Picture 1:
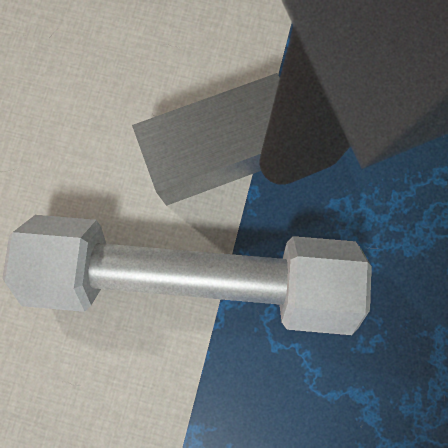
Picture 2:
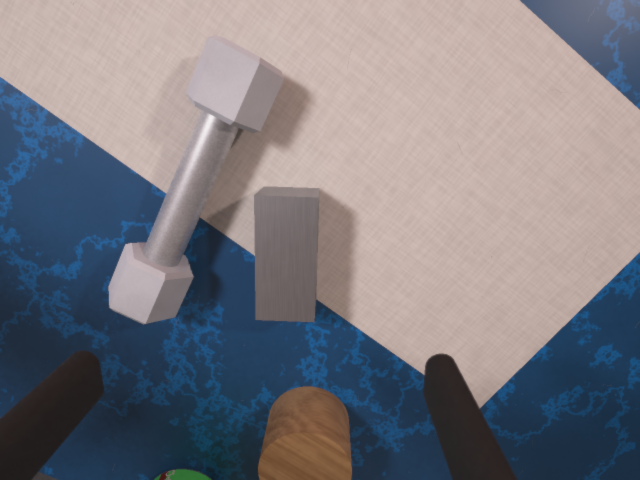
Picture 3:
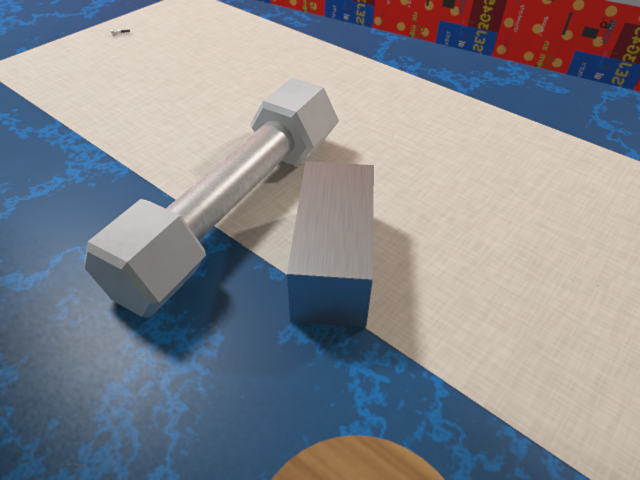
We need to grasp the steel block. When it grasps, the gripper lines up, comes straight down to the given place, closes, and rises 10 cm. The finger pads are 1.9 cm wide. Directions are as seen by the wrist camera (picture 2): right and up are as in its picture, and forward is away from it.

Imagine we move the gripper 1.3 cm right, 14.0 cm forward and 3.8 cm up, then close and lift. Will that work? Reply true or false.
true

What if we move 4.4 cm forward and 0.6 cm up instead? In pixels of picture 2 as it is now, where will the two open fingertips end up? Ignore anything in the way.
(155, 328) and (398, 329)
